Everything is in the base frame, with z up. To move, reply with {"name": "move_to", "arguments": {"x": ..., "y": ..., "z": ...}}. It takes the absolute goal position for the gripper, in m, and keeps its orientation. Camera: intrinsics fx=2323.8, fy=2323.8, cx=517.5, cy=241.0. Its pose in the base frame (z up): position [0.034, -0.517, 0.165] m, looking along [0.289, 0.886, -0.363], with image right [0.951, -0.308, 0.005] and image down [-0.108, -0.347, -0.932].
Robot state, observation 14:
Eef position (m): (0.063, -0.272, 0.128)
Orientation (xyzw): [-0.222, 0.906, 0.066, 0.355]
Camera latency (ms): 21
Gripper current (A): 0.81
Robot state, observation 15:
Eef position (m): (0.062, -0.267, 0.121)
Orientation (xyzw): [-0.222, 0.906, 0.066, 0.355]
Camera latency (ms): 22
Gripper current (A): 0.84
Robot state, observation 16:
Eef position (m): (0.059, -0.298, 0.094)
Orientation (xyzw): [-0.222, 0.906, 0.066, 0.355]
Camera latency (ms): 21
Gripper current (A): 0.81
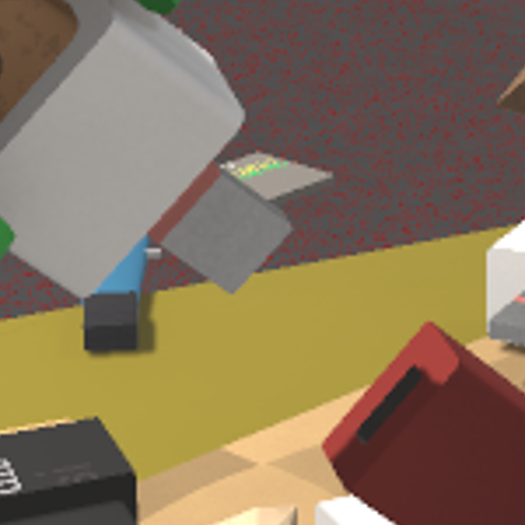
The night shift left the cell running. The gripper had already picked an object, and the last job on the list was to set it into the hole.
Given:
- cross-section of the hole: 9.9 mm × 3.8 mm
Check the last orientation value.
[-0.222, 0.906, 0.066, 0.355]
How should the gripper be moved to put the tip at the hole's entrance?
{"name": "move_to", "arguments": {"x": 0.072, "y": -0.298, "z": 0.075}}
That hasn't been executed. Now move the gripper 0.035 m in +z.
{"name": "move_to", "arguments": {"x": 0.059, "y": -0.298, "z": 0.129}}
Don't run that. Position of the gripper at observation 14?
(0.063, -0.272, 0.128)
